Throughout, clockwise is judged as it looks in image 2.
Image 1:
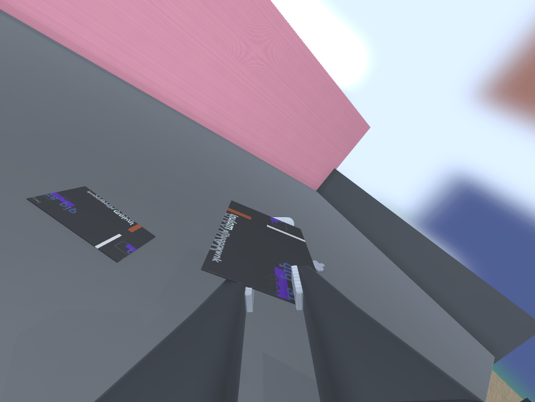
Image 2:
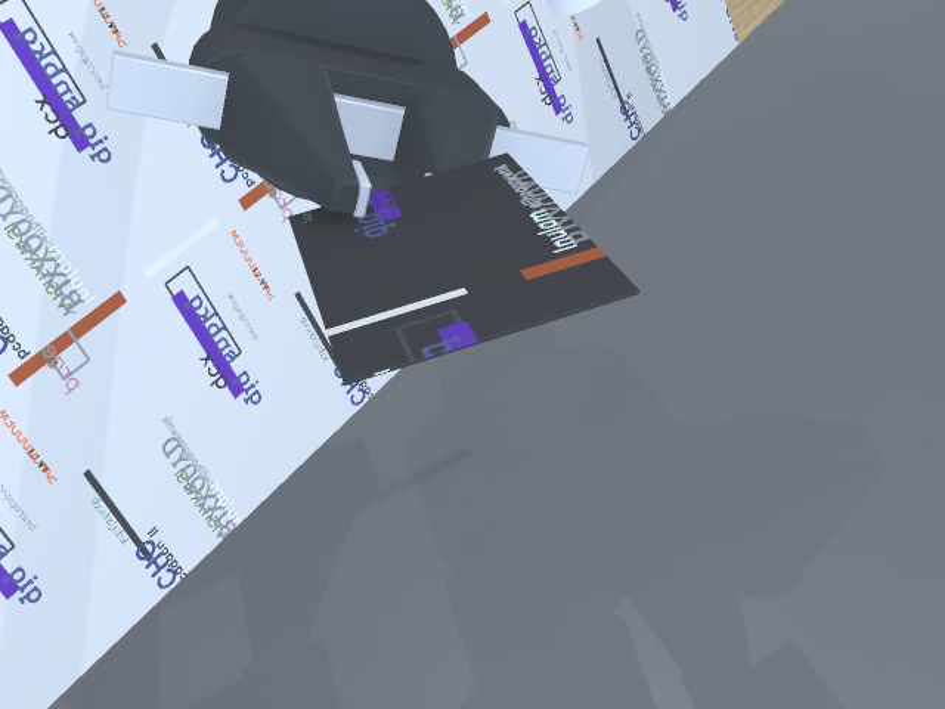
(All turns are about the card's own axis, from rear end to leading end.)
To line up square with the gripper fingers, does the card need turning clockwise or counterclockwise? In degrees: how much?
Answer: 26.7° clockwise
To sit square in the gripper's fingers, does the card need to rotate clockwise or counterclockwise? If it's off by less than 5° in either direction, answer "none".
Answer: clockwise
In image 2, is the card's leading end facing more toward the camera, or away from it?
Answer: toward
